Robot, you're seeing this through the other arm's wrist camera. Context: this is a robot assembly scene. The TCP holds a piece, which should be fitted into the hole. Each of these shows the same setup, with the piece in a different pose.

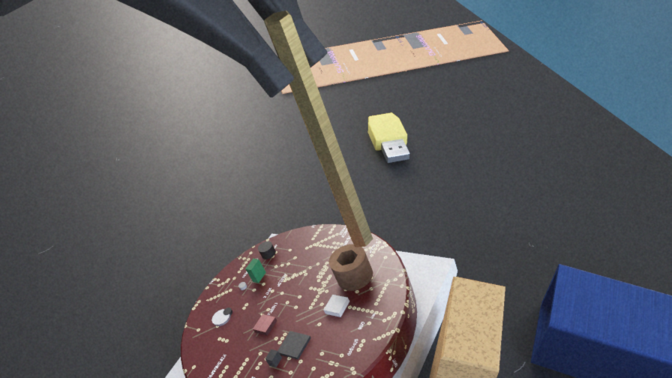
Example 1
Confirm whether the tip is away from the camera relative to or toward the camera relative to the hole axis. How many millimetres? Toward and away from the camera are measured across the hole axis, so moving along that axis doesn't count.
10 mm toward
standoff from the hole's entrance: 13 mm

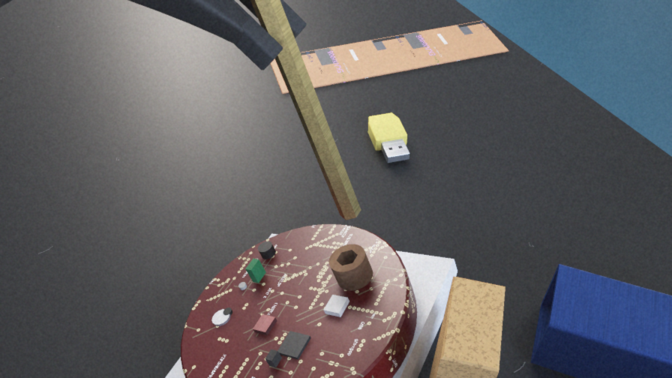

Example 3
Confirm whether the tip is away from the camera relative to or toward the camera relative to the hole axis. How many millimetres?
1 mm away
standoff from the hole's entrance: 17 mm

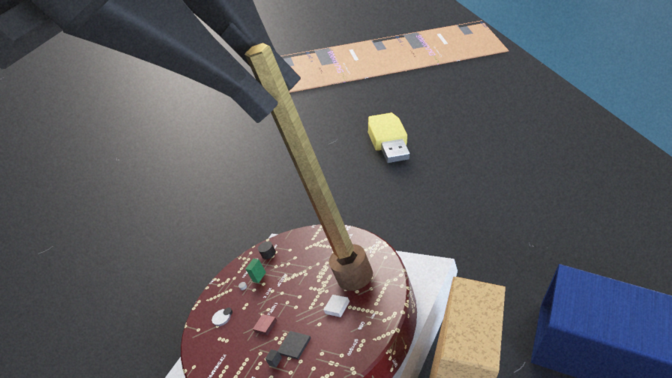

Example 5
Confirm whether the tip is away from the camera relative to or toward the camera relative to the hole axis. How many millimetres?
0 mm
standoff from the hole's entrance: 3 mm

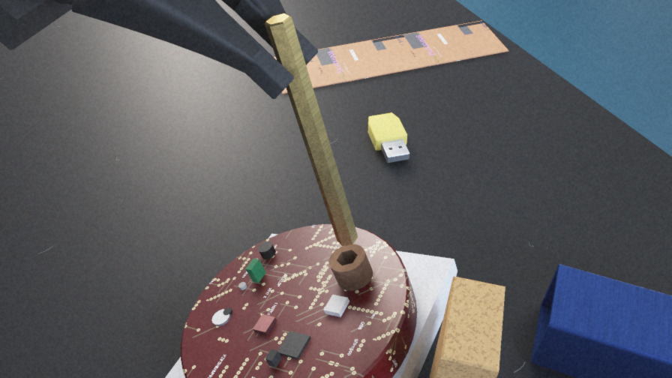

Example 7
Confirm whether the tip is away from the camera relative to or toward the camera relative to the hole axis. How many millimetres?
3 mm toward
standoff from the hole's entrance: 10 mm

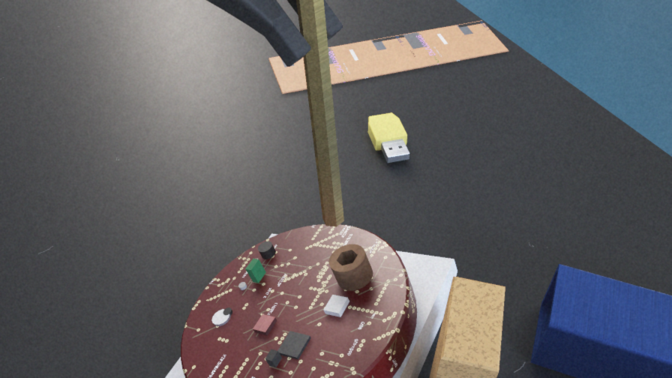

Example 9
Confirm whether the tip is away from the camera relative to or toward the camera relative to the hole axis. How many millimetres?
2 mm away
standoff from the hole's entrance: 17 mm
